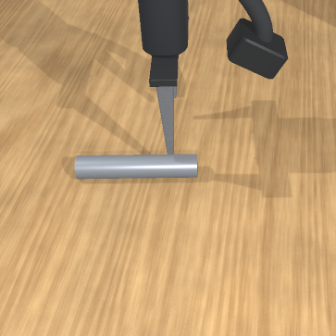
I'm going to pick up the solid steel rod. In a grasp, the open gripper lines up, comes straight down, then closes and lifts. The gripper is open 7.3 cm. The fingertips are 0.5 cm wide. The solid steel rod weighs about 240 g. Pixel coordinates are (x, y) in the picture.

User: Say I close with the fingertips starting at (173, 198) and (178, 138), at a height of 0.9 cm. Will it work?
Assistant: Yes
